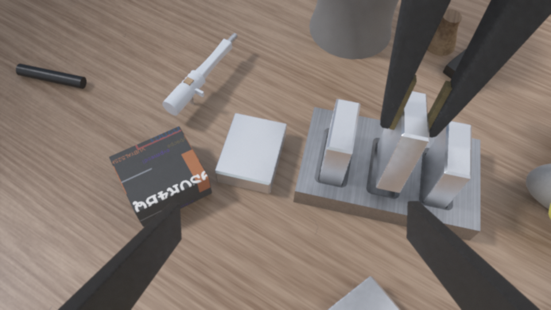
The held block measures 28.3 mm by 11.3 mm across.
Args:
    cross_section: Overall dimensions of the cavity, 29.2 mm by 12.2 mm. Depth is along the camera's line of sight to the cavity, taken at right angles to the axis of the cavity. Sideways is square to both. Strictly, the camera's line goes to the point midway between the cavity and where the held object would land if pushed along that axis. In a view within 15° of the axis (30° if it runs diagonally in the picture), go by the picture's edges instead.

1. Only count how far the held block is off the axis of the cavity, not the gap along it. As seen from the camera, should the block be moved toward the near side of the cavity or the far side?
far
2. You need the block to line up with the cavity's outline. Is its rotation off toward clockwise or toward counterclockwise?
It's off toward counterclockwise.
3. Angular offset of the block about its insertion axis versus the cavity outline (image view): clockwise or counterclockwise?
counterclockwise
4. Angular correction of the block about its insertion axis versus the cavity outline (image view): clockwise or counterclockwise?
clockwise
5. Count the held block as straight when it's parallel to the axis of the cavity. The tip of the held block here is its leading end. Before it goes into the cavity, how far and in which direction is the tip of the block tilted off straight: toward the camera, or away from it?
10° toward the camera
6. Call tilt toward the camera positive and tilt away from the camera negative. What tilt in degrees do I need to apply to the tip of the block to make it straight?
-10°
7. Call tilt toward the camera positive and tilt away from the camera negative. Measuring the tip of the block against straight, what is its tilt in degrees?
+10°
